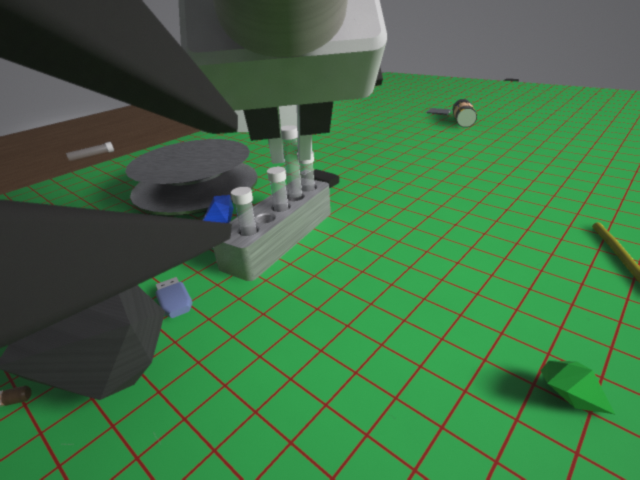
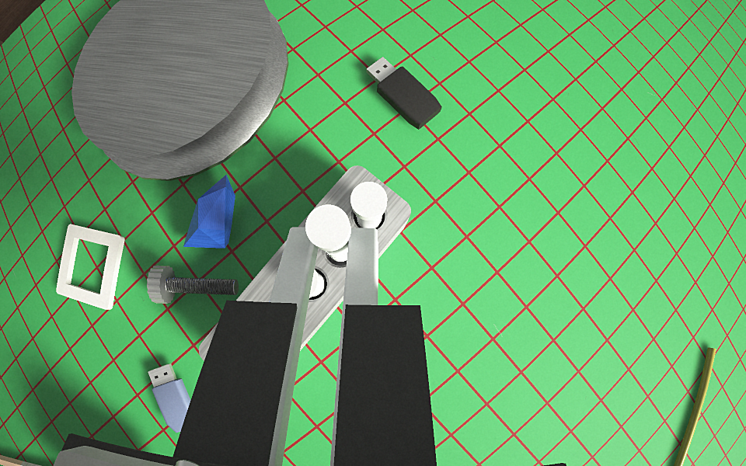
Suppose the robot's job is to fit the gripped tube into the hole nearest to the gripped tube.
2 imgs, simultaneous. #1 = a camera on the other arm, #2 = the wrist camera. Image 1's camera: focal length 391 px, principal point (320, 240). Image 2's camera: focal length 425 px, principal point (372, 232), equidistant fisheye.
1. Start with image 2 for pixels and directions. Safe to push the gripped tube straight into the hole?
Yes. It's lined up and straight, so push it straight in.
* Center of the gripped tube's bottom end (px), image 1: (295, 195)
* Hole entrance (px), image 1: (295, 196)
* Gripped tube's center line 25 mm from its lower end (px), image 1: (292, 165)
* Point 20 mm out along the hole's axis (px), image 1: (292, 173)
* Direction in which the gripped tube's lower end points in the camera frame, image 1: [0.06, 0.85, 0.53]
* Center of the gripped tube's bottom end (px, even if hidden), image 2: (340, 248)
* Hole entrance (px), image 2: (340, 249)
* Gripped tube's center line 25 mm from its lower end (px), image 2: (335, 240)
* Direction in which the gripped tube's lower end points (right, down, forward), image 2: [0.00, 0.16, 0.99]
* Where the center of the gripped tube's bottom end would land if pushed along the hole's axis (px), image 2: (340, 249)
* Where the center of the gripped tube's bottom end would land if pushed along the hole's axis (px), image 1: (295, 196)
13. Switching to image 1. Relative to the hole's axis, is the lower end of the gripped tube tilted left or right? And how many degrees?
0°
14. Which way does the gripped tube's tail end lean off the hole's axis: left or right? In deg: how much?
0°
